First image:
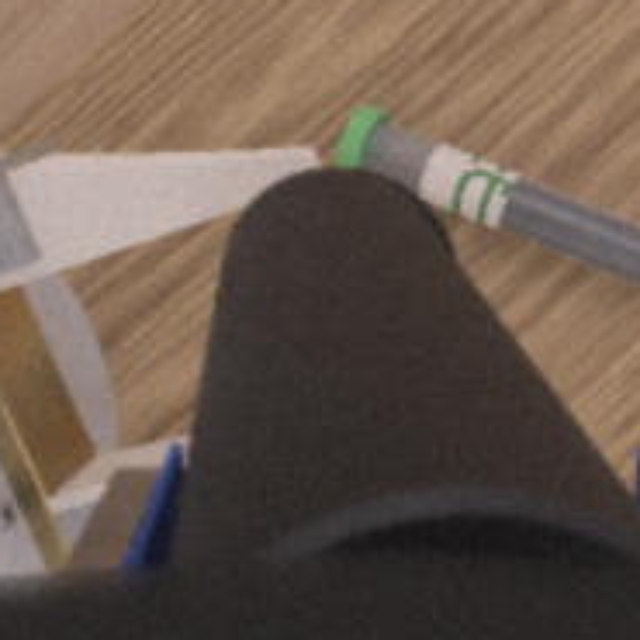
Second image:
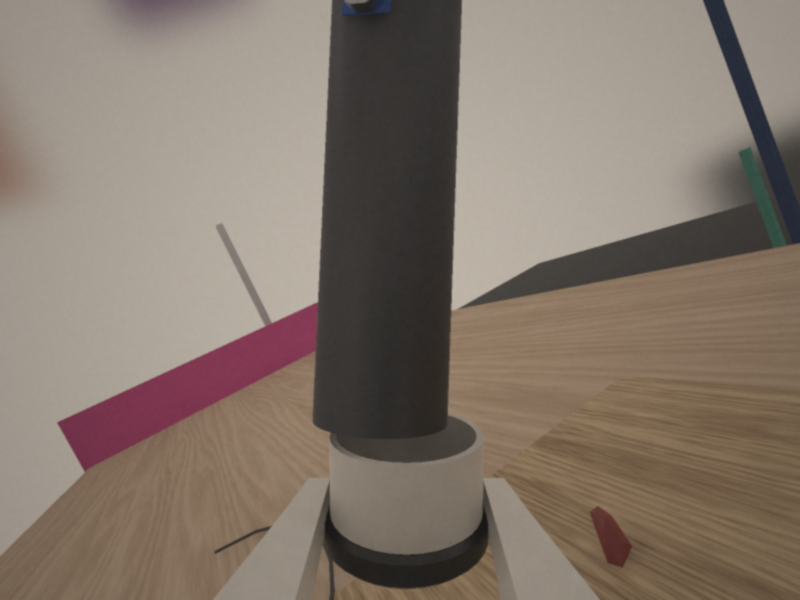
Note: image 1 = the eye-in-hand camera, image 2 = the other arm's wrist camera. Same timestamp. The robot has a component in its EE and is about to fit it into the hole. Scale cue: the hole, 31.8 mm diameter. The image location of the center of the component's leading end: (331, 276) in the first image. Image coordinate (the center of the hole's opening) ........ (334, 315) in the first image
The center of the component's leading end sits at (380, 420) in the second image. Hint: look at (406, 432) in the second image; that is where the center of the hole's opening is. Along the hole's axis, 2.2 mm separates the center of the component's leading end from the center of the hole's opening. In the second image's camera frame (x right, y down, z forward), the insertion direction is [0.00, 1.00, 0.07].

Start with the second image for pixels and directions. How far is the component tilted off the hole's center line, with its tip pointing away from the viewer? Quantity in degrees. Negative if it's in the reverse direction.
-6
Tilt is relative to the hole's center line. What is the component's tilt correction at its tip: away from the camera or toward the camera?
The tip needs 6° away from the camera.
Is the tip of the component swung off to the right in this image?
No.
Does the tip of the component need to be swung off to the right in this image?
Yes.
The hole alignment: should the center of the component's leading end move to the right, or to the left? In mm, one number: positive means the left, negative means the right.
-6.0
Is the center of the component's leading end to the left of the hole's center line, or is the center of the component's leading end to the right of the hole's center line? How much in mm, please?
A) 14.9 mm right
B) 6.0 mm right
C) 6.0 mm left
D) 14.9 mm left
C
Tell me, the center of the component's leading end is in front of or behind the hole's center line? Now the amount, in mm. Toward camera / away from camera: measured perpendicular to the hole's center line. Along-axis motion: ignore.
Behind, 2.1 mm
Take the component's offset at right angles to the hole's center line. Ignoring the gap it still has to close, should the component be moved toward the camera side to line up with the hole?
Yes
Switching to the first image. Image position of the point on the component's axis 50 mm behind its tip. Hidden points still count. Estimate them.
(354, 373)
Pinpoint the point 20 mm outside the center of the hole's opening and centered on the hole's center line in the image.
(325, 351)
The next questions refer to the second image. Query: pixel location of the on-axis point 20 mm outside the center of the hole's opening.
(406, 345)
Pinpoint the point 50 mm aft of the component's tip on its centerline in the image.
(389, 207)
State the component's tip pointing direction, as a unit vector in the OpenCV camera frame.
[-0.04, 1.00, -0.04]
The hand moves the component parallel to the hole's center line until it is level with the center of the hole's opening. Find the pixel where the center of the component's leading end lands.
(380, 429)
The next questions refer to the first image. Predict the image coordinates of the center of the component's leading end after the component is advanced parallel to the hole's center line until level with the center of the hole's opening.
(332, 273)
